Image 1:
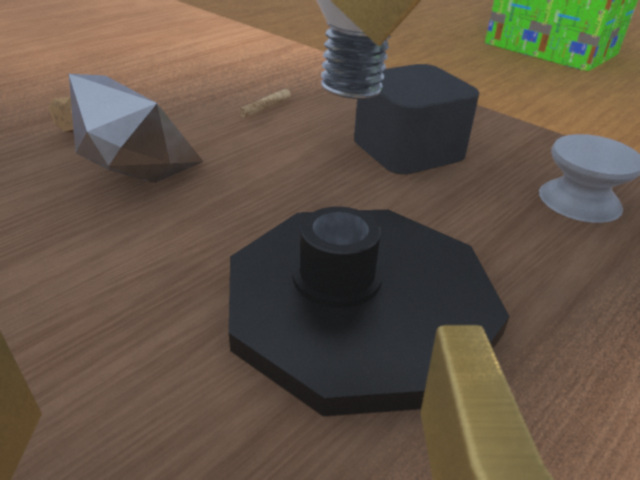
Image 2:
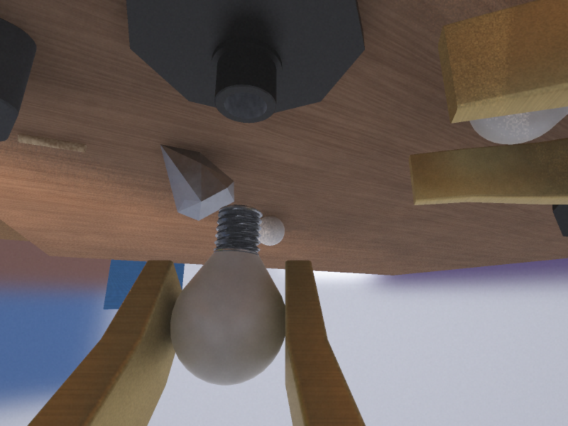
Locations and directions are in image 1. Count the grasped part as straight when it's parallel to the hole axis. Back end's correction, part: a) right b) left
b

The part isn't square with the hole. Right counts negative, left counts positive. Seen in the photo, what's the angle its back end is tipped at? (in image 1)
-3°

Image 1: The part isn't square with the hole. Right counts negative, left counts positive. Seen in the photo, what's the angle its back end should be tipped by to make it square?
3°
